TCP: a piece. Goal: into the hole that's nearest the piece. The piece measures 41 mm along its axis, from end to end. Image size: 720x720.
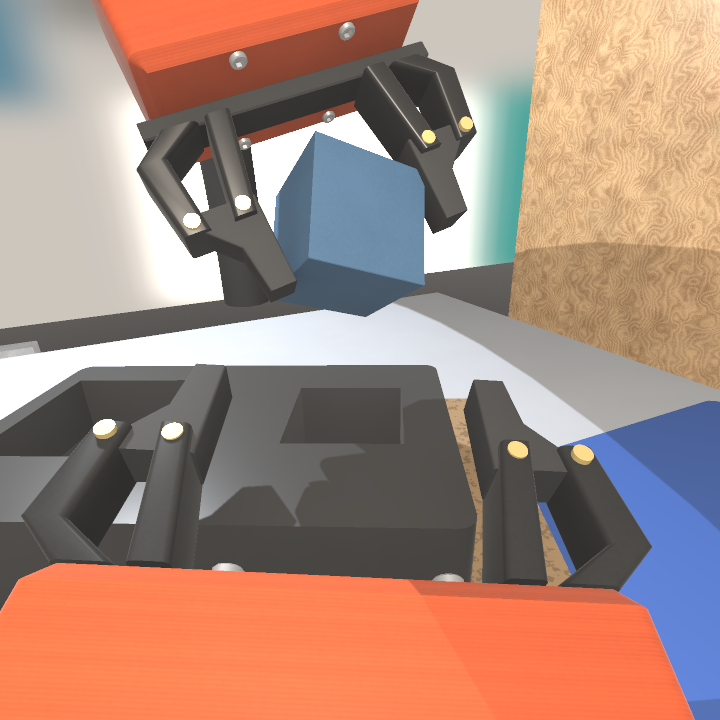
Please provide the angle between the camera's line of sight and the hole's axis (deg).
61 deg
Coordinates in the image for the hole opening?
(346, 412)
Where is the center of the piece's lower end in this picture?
(342, 292)
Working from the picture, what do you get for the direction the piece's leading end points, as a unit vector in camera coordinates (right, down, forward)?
[-0.03, 0.98, -0.21]
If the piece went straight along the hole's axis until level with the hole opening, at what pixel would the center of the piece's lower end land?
(347, 406)
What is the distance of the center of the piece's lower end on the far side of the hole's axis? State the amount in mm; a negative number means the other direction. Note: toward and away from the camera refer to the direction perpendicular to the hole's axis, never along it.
4.6
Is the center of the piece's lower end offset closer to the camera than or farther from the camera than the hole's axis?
Farther
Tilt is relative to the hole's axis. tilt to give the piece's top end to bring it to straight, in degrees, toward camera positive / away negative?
+34°
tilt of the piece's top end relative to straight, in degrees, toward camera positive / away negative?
-34°
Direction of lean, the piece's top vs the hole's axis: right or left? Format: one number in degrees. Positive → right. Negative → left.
4
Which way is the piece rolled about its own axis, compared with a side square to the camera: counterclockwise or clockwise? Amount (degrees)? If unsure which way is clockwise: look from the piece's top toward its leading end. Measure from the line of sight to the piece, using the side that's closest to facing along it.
Counterclockwise, 25 deg
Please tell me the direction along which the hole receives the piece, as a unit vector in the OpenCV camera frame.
[0.03, 0.92, 0.38]
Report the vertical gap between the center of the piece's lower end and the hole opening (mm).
43.0 mm
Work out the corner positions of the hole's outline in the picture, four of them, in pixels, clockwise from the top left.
(301, 388), (400, 388), (405, 443), (279, 443)
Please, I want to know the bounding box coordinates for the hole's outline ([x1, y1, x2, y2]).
[279, 388, 405, 443]
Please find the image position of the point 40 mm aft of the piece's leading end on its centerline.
(346, 185)
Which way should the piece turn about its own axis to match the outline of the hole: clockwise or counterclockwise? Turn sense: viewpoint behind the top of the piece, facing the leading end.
Clockwise
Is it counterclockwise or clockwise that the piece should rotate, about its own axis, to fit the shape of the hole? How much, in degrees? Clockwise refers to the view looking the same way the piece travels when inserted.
Clockwise, 30 deg
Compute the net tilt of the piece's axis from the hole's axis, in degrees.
35 deg
